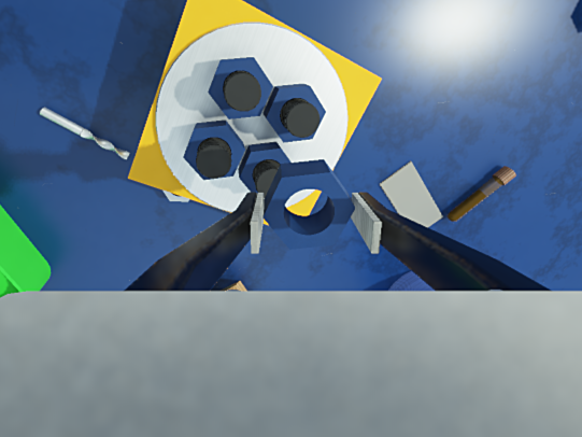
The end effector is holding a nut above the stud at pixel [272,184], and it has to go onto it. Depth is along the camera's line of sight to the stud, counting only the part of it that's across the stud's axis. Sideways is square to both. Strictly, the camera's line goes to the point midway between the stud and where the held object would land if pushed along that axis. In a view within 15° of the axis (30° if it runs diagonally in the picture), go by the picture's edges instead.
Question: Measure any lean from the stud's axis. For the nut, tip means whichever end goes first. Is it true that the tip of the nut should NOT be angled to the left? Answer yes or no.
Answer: no
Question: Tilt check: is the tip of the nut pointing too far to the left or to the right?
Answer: right
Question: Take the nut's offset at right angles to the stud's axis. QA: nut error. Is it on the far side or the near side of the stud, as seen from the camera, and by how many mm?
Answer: Near side, 8 mm
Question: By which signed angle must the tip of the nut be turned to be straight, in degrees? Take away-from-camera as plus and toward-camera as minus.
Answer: -4°
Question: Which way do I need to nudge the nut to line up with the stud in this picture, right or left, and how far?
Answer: Left, 13 mm
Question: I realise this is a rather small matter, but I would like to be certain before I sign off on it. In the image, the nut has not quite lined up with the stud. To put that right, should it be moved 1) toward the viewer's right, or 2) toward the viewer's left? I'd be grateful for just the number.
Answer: 2
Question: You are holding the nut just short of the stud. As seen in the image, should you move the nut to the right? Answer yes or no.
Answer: No
